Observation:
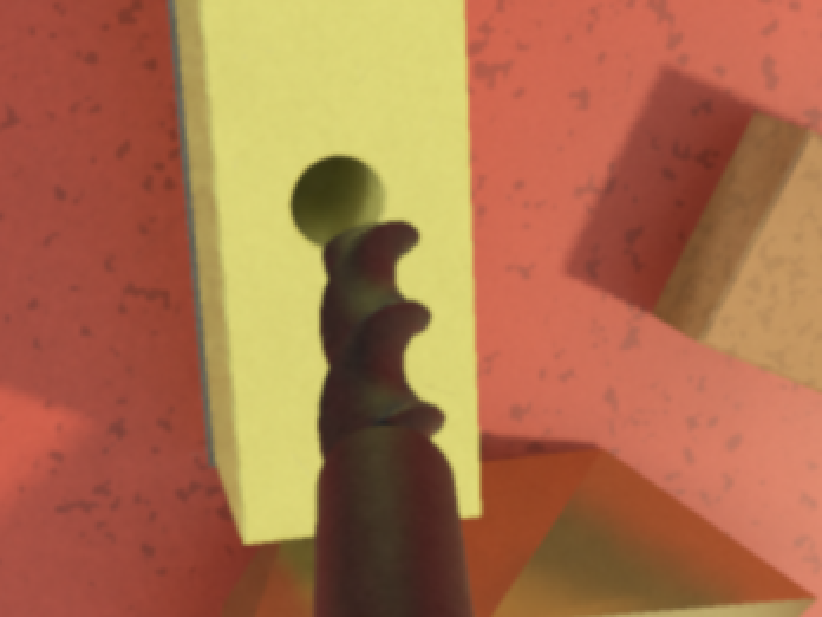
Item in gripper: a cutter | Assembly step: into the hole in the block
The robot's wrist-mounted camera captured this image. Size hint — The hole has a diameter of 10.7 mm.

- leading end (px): [370, 245]
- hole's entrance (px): [337, 203]
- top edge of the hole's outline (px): [339, 155]
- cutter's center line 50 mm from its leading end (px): [380, 418]
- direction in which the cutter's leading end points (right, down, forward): [0.13, -0.44, 0.89]
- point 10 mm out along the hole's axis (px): [352, 222]
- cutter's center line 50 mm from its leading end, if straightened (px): [482, 386]
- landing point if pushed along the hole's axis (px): [337, 203]
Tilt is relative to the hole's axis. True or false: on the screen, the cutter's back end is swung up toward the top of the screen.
False
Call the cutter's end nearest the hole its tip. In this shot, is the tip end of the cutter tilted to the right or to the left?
It's tilted to the right.
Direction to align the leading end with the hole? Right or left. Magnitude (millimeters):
0 mm
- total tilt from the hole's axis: 10°
